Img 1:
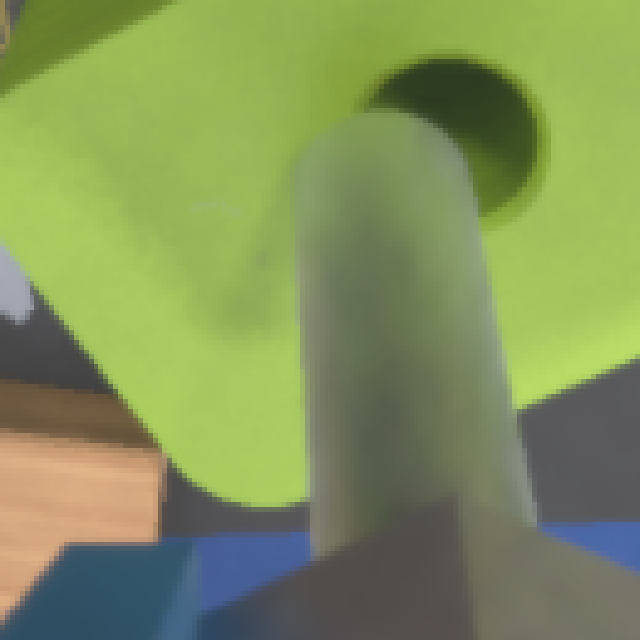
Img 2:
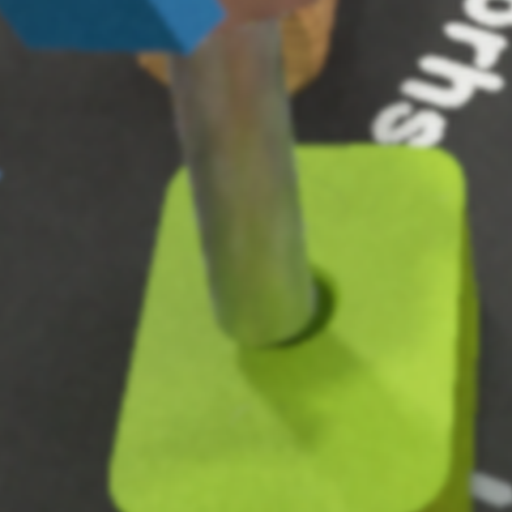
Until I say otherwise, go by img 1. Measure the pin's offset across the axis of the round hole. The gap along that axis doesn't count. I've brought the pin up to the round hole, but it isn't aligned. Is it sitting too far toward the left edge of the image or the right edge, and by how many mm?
The left edge, 4.7 mm

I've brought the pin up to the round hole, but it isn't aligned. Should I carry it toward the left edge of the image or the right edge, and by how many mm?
The right edge, 4.7 mm

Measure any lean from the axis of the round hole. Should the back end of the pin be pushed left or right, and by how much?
Left, 6°

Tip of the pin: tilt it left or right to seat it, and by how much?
Right by 6°

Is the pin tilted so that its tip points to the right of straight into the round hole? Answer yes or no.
no

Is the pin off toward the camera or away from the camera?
away from the camera

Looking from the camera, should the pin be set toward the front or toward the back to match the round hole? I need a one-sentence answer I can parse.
It should be set toward the front.

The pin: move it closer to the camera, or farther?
Closer
